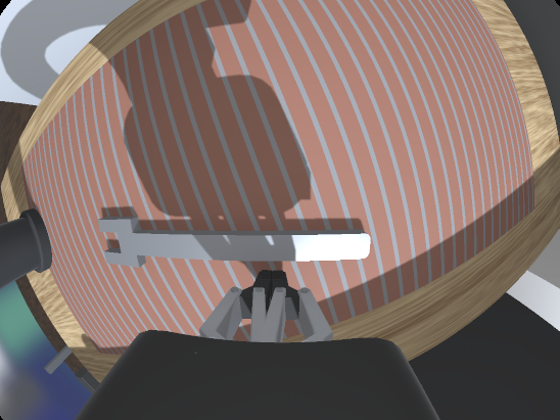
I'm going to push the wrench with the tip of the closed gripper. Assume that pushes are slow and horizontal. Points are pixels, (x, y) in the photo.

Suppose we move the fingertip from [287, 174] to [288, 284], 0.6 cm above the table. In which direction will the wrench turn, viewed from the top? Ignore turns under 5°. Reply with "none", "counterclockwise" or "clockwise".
clockwise
